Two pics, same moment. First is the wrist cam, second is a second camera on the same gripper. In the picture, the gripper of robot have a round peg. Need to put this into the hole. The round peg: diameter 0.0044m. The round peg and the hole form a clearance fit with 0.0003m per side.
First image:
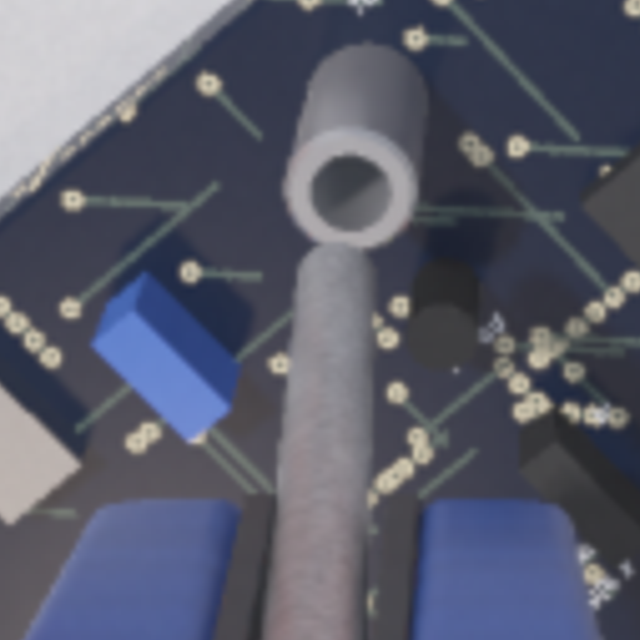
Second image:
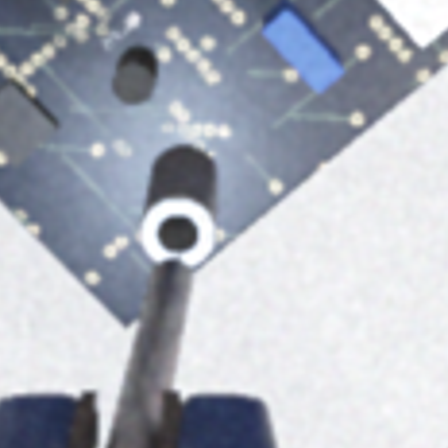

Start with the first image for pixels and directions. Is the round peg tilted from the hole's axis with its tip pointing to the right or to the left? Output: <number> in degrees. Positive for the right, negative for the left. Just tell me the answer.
-3

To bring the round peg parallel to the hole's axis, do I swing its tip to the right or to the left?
right

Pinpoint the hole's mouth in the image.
(350, 193)

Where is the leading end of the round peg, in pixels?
(336, 278)

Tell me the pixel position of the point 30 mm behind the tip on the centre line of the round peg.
(317, 591)

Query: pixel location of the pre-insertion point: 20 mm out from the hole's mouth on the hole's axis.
(320, 354)

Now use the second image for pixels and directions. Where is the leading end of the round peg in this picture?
(172, 277)

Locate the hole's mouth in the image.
(178, 234)

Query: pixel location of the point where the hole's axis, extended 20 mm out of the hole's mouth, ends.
(166, 334)

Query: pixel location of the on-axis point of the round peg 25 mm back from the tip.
(137, 430)

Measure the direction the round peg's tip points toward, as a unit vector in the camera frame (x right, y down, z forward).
[0.06, -0.21, 0.98]

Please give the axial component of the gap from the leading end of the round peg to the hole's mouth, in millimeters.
10.3 mm

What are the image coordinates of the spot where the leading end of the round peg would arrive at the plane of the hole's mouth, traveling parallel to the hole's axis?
(177, 229)

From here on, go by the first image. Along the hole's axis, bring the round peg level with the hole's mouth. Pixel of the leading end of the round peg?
(351, 201)
